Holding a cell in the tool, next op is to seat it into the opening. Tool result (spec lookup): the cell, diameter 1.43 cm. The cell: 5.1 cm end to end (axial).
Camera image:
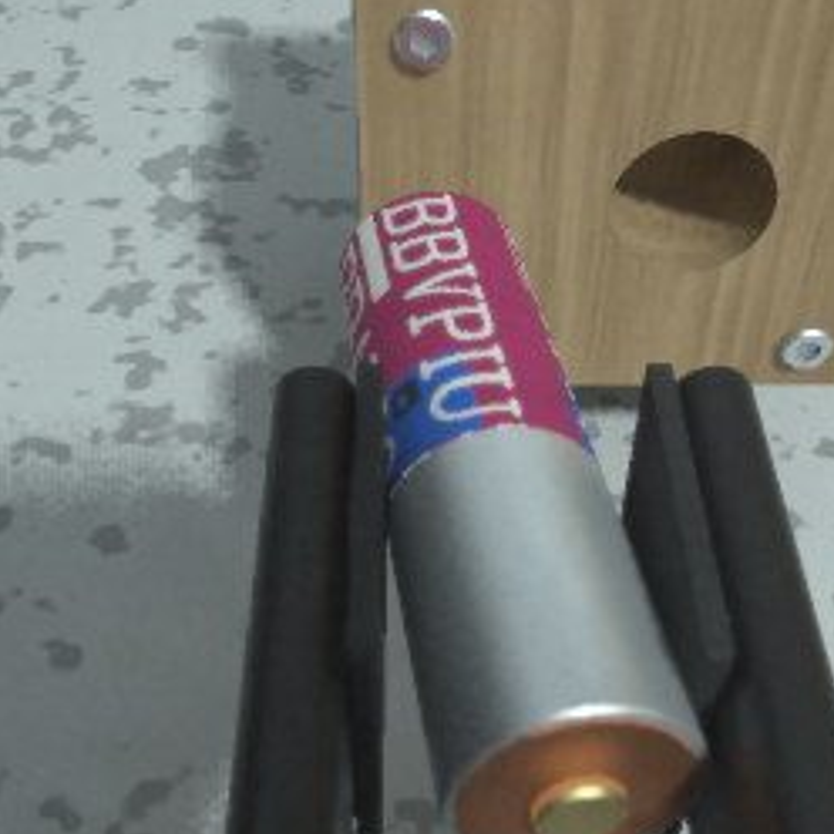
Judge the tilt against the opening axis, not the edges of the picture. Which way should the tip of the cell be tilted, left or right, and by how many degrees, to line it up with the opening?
Right, 9 degrees
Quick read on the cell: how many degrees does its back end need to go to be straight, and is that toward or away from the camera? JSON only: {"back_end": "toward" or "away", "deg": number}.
{"back_end": "away", "deg": 2}
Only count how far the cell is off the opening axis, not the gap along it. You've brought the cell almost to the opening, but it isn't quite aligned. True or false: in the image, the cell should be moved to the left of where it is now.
False
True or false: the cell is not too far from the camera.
True
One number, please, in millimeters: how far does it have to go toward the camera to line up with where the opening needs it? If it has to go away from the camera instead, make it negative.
-8 mm
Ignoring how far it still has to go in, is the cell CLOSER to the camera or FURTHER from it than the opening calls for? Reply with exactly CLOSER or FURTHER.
CLOSER
